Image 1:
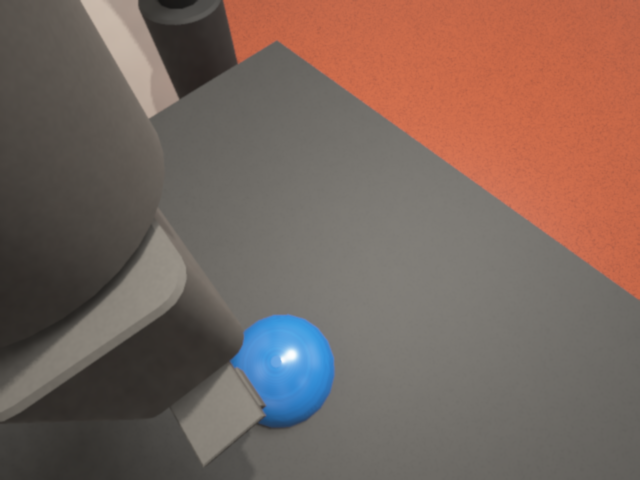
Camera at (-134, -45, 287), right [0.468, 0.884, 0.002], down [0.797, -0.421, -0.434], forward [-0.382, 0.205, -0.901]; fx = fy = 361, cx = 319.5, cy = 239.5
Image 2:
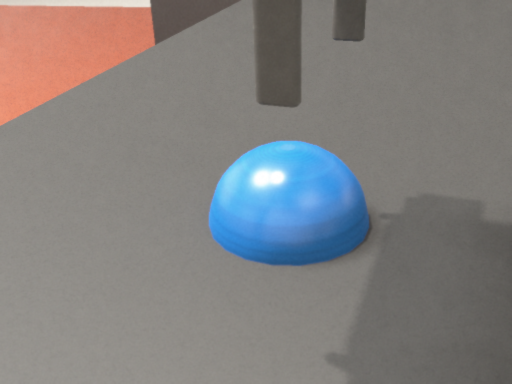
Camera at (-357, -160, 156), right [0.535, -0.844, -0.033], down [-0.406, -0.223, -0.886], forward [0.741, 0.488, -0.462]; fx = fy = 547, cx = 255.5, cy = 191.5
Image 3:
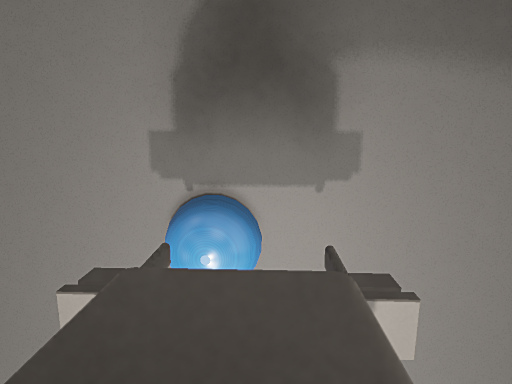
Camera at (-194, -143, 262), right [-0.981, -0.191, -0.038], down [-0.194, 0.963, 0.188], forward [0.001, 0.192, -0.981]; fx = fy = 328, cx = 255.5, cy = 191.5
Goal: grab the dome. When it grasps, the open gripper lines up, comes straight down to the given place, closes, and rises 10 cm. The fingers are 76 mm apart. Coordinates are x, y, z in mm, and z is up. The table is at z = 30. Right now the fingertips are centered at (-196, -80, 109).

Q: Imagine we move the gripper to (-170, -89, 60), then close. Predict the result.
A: The fingers miss it, and close on air.
